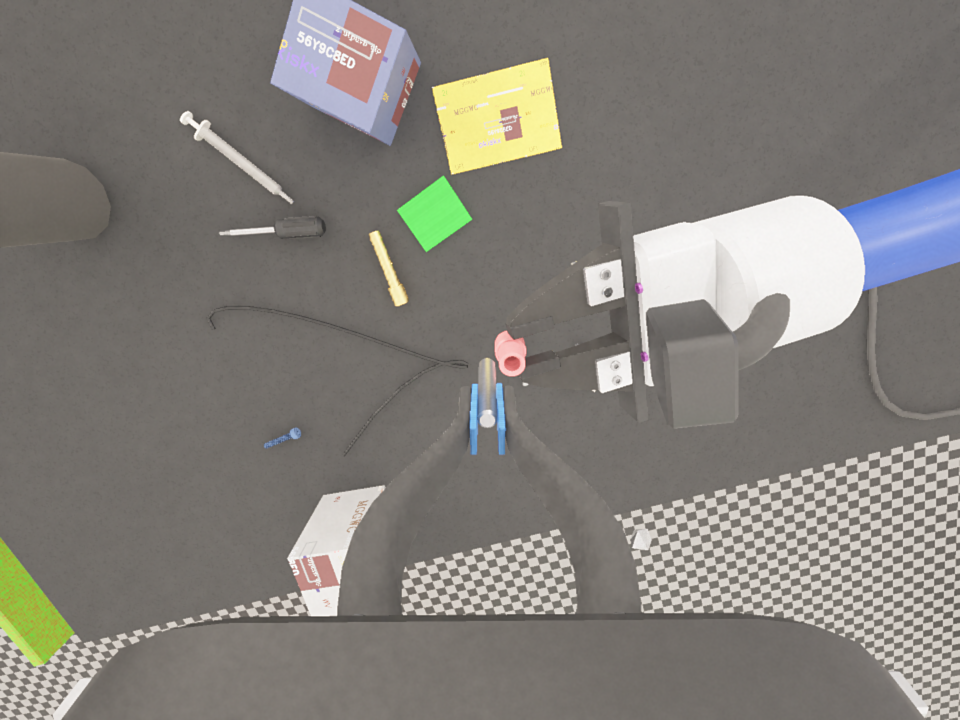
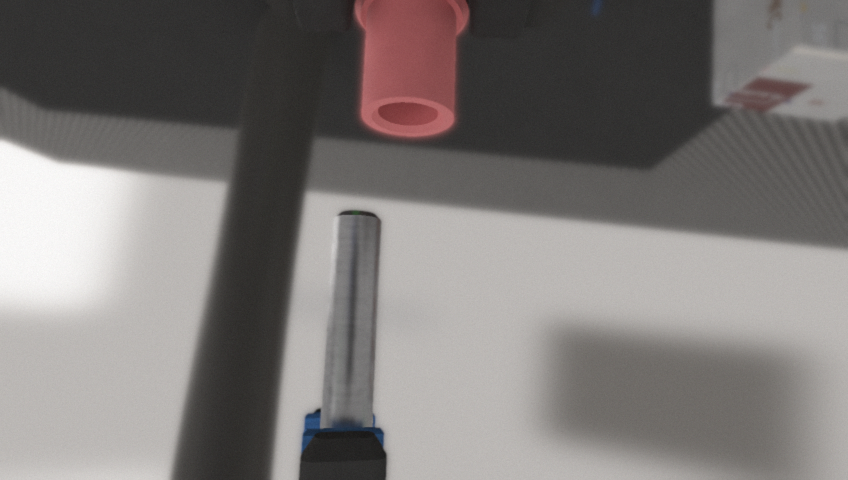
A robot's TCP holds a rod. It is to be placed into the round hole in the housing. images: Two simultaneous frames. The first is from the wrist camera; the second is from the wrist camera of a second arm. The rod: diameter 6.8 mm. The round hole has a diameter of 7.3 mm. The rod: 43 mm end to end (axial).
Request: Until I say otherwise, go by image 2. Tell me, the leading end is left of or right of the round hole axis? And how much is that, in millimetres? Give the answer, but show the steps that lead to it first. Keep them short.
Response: Leading end at (358, 213), round hole at (407, 118)
Gap along the axis ≈ 9.8 mm
Pushed straight in, it lands at (362, 146)
Its miss has a component of 43.9 px left
Scale that way ≈ 7.61 px/mm
Offset = 43.9 / 7.61 = 5.8 mm
Answer: 5.8 mm left
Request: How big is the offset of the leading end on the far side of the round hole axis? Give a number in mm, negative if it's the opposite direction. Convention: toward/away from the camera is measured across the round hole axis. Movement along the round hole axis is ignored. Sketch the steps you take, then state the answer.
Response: Image 2: leading end at (358, 213), round hole at (407, 118)
Image 1: leading end at (486, 364), round hole at (512, 364)
Let g be the gap along the axis, d the offset away from image 2's camera, and s the offset to the right in image 2
s ≈ -5.8 mm
In image 2 it looks 13.1 mm out along the axis: 0.91 g + 0.41 d + 0.02 s = 13.1
In image 1 it looks -10.4 mm across the axis (right is positive): -1.0 d - 0.01 s = -10.4
Solving: g = 9.8 mm, d = 10.5 mm
Answer: 10.5
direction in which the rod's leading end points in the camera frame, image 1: [0.00, -0.41, 0.91]
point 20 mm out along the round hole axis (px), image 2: (401, 284)
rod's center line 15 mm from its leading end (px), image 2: (352, 322)
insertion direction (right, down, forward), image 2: [0.03, -0.99, 0.16]
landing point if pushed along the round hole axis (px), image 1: (486, 355)
